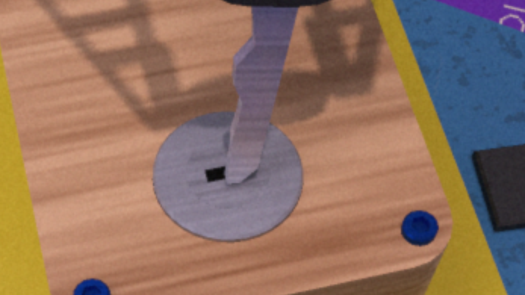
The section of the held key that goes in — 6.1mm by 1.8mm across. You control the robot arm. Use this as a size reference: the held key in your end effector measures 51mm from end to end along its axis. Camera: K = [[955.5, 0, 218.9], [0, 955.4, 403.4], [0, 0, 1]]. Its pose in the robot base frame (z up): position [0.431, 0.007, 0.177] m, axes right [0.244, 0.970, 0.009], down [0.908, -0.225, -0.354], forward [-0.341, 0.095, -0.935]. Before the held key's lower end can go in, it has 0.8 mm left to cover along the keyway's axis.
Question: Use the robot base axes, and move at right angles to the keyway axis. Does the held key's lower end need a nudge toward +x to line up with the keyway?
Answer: No
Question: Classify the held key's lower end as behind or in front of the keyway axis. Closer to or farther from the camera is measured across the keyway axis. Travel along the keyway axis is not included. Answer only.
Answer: In front
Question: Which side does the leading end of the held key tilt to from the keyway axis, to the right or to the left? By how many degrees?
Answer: 7° left
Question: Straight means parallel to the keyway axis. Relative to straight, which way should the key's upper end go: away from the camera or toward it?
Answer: Its upper end should go toward the camera.
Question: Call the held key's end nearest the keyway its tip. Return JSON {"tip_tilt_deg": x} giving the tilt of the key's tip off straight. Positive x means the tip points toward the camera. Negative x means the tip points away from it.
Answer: {"tip_tilt_deg": 8}
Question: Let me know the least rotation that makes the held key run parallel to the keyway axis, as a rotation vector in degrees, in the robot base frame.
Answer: [9, 6, 0]
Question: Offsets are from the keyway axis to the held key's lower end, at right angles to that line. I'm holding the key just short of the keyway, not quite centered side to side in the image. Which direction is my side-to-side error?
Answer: Rightward.
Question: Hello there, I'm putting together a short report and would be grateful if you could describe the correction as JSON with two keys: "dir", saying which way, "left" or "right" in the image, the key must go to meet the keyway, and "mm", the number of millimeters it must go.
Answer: {"dir": "left", "mm": 1}
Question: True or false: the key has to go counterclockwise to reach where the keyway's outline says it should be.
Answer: True.
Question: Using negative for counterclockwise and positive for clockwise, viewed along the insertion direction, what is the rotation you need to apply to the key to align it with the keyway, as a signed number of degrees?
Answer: -5°
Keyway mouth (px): (228, 172)
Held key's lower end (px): (232, 178)
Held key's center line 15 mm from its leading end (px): (249, 98)
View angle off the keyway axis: 34°
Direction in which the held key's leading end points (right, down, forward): [-0.14, 0.48, 0.87]
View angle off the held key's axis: 43°
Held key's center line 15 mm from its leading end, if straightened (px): (234, 110)
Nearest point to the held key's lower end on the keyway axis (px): (228, 168)
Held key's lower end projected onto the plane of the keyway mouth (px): (231, 181)
